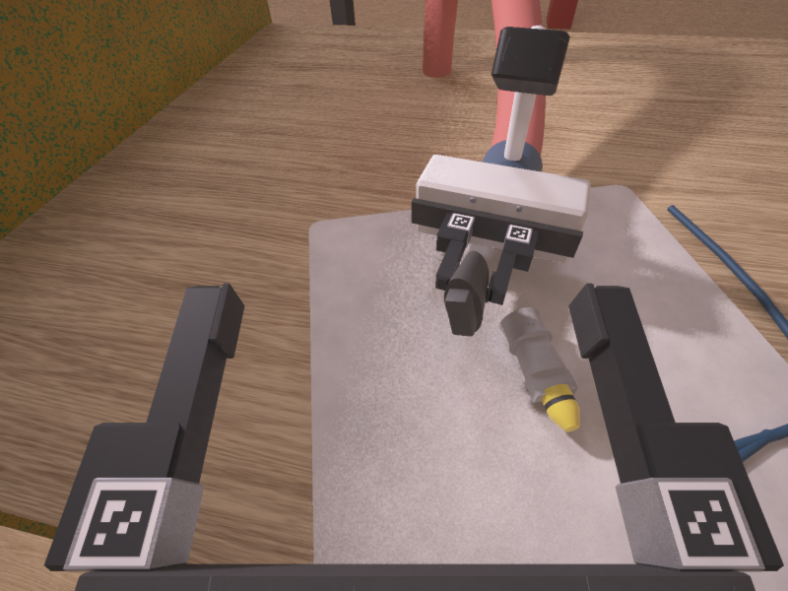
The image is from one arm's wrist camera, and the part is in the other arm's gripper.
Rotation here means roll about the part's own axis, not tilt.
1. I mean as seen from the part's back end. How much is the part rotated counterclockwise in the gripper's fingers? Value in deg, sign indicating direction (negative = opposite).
-15
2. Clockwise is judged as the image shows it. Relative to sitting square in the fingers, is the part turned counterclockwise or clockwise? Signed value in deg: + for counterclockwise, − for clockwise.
15
